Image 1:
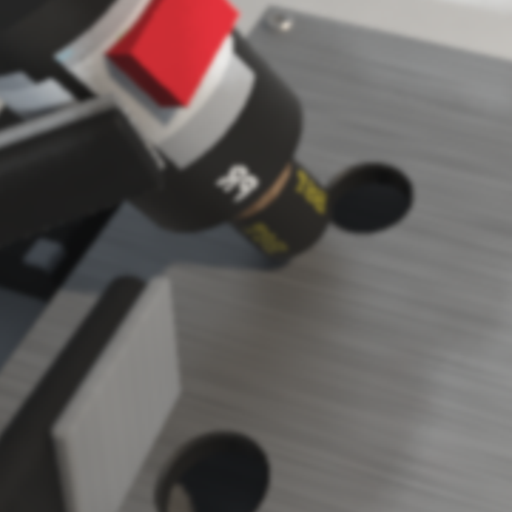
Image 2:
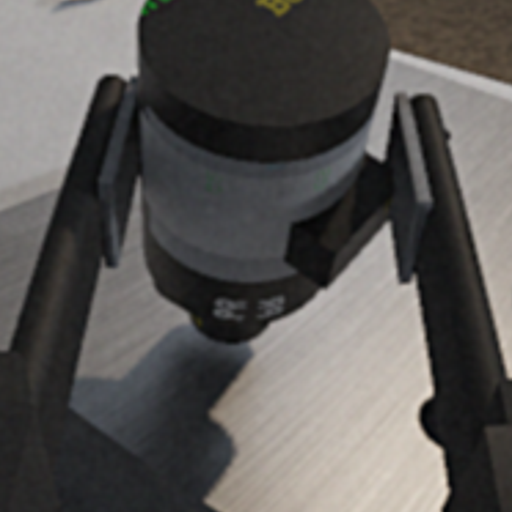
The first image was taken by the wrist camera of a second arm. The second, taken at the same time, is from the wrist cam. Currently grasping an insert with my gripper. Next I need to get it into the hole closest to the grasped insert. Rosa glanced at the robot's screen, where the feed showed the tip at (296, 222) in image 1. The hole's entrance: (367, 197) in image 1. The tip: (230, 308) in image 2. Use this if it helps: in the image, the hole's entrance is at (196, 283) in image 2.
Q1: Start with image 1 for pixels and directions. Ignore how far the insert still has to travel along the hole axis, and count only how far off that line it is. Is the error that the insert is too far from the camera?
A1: No
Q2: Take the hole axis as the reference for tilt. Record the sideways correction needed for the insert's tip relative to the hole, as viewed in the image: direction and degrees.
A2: Left, 23°
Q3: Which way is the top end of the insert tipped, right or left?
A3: It's tipped left.
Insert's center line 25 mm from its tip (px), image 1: (216, 147)
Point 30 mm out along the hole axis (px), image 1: (349, 92)
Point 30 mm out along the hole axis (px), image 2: (216, 160)
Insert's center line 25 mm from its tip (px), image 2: (239, 238)
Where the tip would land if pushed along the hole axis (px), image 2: (226, 330)
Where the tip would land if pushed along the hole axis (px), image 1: (300, 240)
